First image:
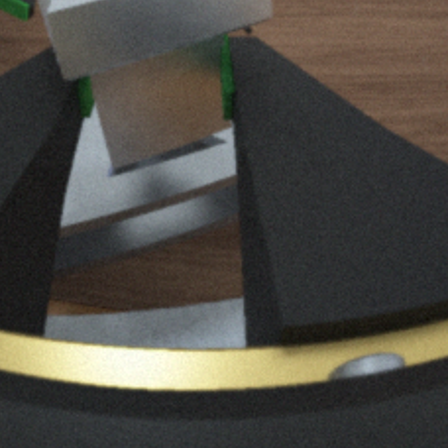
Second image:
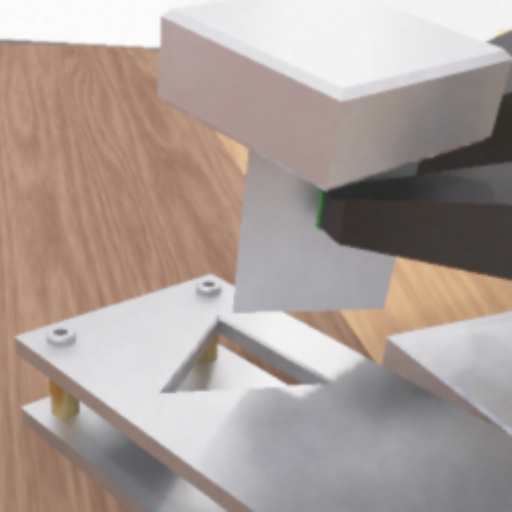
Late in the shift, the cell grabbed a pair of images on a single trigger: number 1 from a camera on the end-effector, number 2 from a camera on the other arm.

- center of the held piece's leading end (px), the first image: [161, 128]
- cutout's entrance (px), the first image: [155, 137]
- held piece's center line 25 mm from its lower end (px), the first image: [142, 19]
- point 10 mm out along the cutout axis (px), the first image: [153, 104]
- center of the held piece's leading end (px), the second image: [298, 287]
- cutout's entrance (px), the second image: [239, 361]
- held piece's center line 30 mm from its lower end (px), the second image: [327, 97]
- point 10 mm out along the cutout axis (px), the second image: [243, 306]
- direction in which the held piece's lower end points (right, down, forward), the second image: [-0.10, 0.72, 0.68]
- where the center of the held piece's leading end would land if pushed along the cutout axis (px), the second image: [290, 349]
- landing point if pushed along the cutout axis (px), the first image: [163, 167]
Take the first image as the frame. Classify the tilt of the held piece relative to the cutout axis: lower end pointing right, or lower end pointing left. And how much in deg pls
right, 5.5°
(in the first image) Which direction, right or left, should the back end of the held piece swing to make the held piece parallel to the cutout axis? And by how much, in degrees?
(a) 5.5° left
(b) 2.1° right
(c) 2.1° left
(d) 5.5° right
d
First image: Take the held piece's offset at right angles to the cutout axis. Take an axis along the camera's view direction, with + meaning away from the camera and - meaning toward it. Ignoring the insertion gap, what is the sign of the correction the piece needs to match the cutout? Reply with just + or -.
+
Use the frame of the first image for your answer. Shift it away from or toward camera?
Away
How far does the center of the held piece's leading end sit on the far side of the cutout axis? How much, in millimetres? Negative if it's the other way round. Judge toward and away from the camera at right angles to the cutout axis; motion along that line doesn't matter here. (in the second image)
5.9
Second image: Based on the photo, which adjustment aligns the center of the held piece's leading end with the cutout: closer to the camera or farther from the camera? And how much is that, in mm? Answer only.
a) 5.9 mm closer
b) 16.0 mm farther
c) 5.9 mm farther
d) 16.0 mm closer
a
